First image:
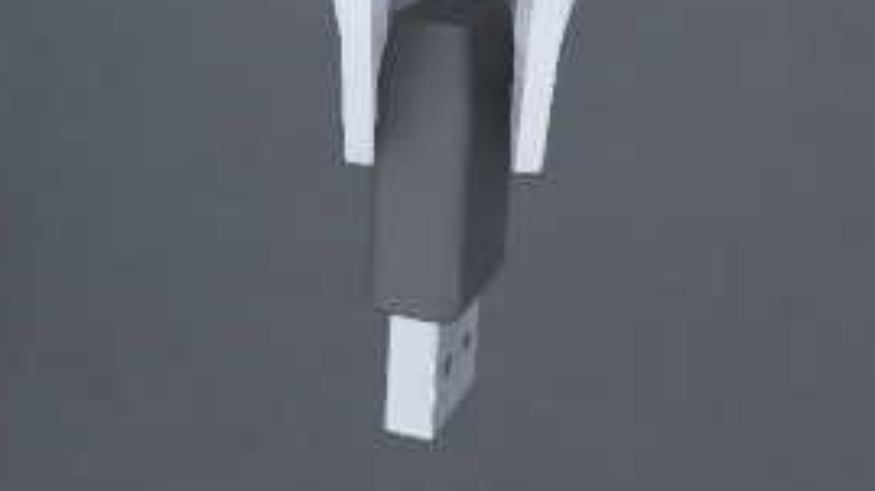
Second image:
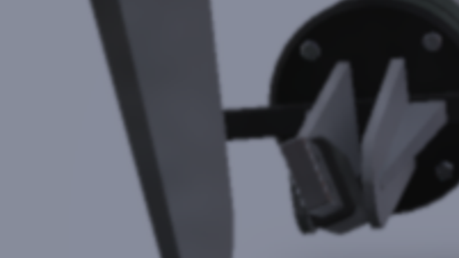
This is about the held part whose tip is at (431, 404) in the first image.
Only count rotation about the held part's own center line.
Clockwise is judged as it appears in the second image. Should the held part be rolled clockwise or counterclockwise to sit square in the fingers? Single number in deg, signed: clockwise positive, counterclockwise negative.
19
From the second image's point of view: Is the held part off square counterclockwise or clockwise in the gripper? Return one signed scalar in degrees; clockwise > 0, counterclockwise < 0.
-19
